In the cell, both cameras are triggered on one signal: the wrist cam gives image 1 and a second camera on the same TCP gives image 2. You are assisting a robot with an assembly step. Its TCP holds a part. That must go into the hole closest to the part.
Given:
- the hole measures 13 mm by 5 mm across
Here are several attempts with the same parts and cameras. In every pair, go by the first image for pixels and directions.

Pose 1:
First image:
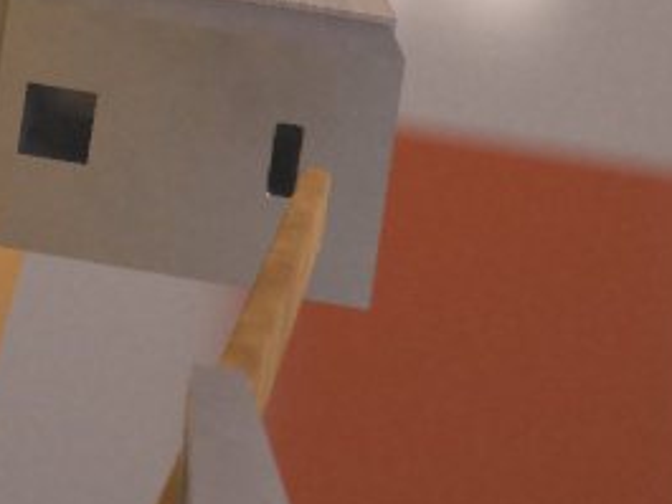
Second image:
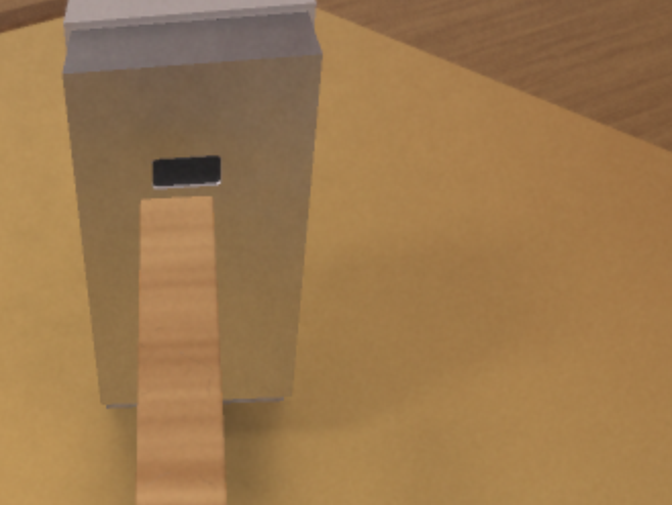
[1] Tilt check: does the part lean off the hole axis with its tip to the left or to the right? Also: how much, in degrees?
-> 12° right

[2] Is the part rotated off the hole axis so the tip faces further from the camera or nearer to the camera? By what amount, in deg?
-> 3° further

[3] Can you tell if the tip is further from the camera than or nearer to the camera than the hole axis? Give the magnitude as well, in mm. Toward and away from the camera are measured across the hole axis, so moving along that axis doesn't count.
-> 1.0 mm nearer

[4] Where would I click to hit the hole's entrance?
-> [285, 161]

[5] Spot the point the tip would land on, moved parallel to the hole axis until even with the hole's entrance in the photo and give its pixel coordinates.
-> [306, 154]

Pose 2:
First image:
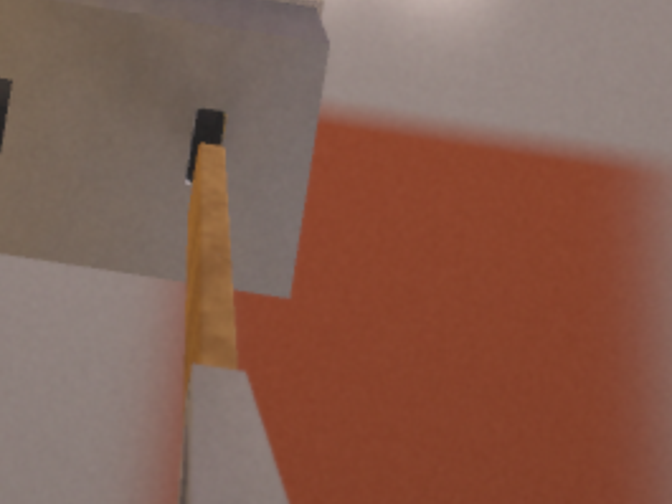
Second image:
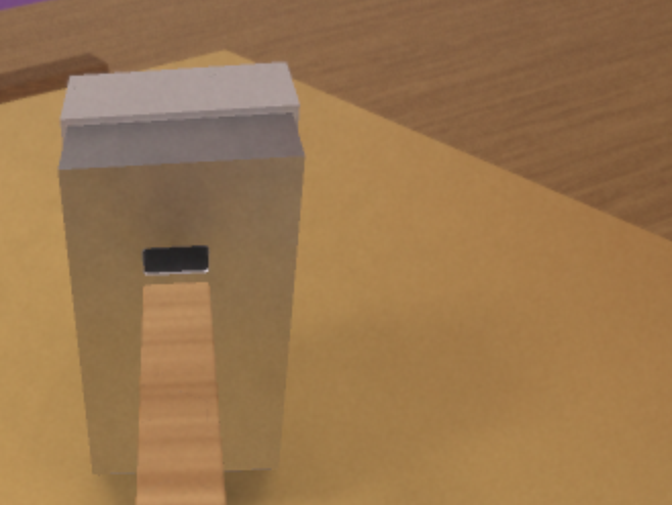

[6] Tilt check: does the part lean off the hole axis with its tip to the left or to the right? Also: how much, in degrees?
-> 0°

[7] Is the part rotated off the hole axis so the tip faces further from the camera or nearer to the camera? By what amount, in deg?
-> 0°

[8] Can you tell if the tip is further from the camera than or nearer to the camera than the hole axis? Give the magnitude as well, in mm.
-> 0.0 mm

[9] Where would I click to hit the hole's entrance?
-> [205, 148]

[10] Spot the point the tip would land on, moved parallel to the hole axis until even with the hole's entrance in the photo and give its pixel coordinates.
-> [205, 148]

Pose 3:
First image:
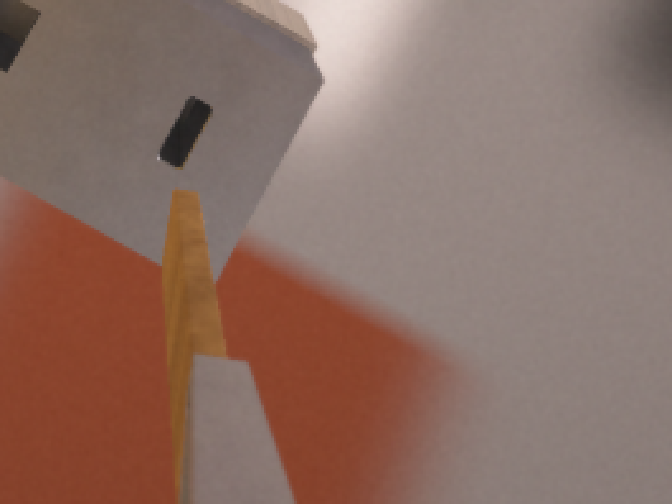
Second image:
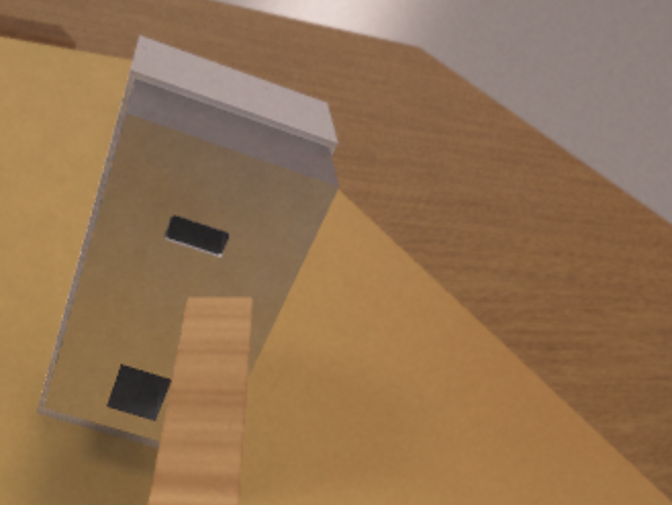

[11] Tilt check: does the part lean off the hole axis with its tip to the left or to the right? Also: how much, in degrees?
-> 2° left

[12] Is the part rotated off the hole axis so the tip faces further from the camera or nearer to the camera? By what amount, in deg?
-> 3° further

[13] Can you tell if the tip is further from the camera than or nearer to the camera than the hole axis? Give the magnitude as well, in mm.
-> 4.6 mm further

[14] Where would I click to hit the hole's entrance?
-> [185, 133]

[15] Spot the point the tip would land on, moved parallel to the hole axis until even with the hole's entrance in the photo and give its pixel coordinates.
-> [178, 158]

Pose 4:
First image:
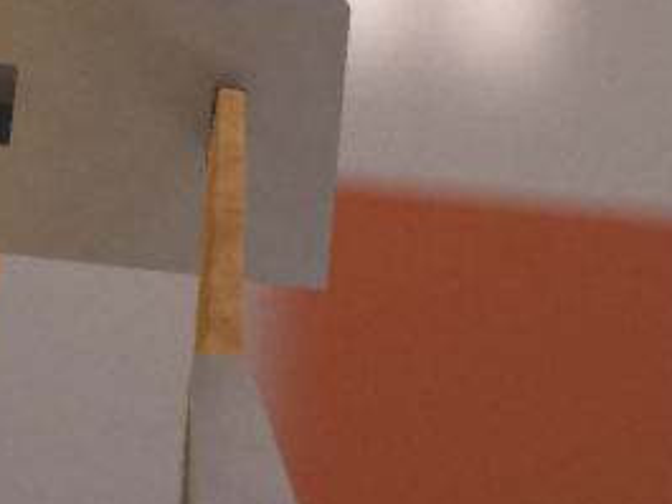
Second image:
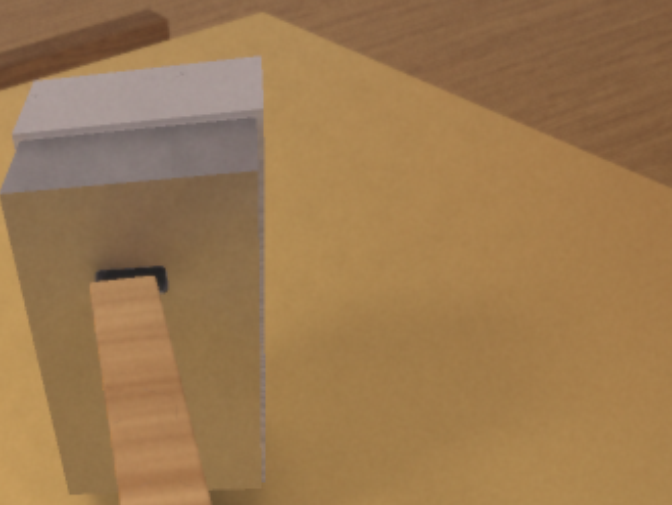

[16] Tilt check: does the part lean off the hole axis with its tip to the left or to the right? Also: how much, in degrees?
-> 1° right

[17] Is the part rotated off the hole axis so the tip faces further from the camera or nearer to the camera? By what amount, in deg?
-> 11° nearer

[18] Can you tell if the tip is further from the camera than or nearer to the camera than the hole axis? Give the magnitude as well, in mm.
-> 1.5 mm nearer

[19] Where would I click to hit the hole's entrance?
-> [226, 128]

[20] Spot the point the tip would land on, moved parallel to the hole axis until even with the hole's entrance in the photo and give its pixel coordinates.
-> [226, 119]

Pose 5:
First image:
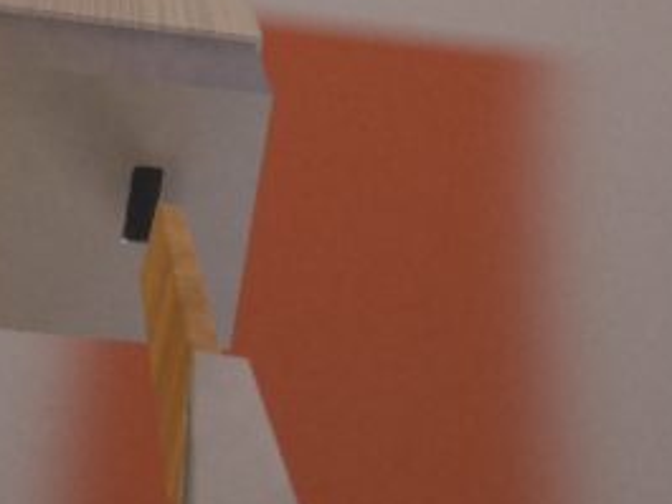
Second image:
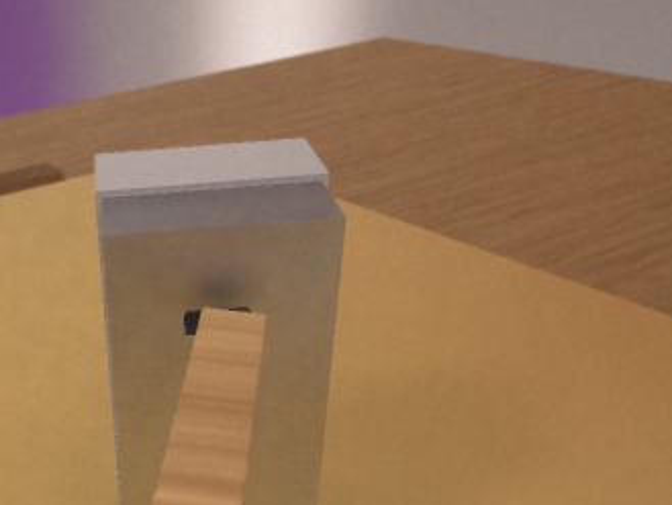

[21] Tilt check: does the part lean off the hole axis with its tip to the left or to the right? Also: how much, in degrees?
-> 2° left

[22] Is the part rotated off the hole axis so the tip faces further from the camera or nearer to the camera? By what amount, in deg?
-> 12° further

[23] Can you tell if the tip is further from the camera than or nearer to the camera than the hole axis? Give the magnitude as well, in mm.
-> 3.1 mm further

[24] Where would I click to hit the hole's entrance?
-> [143, 205]

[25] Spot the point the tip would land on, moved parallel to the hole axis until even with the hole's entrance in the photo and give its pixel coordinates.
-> [159, 221]
